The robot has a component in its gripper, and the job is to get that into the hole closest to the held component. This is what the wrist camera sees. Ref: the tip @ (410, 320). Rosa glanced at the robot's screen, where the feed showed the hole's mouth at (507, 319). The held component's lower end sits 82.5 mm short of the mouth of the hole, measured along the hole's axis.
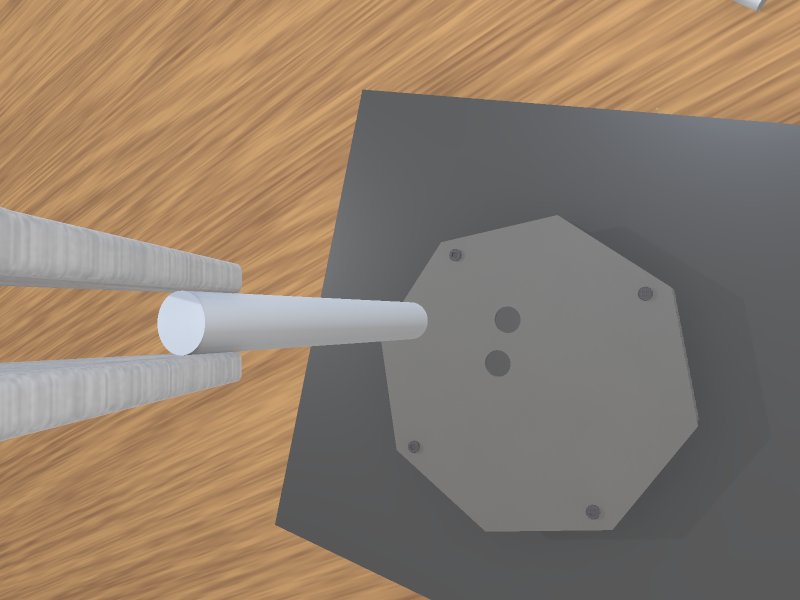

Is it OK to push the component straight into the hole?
Yes. It's lined up and straight, so push it straight in.
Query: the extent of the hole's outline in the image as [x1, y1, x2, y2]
[494, 306, 520, 333]
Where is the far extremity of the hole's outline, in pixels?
(494, 319)
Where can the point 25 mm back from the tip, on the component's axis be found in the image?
(360, 321)
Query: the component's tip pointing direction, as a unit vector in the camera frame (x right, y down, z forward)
[0.45, 0.03, 0.89]
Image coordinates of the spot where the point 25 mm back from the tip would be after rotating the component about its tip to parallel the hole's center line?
(360, 321)
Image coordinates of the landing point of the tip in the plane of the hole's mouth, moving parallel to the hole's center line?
(507, 320)
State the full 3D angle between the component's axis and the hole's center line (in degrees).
0
